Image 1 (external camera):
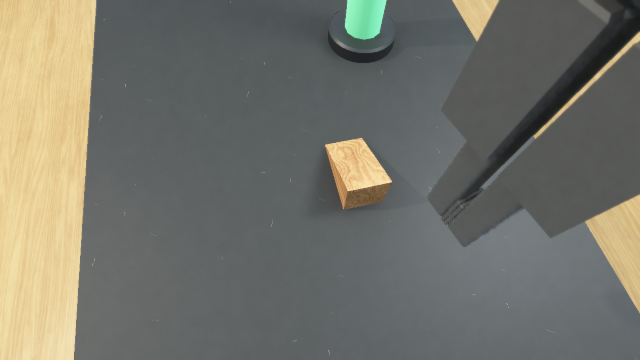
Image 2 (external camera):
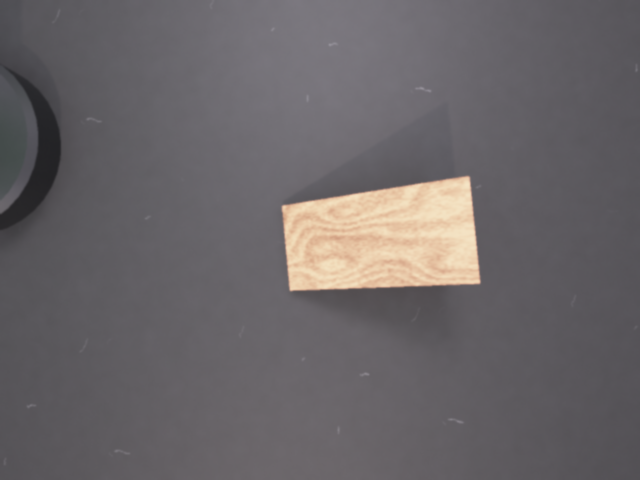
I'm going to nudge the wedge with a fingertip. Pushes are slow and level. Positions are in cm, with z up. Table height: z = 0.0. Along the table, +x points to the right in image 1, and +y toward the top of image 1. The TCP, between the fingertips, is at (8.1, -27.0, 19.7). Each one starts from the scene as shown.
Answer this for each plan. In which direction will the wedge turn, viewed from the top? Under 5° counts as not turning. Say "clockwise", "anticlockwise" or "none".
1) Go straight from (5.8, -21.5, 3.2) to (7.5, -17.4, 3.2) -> anticlockwise
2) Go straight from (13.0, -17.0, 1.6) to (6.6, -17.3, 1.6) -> clockwise
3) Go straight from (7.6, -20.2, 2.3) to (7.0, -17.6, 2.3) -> none
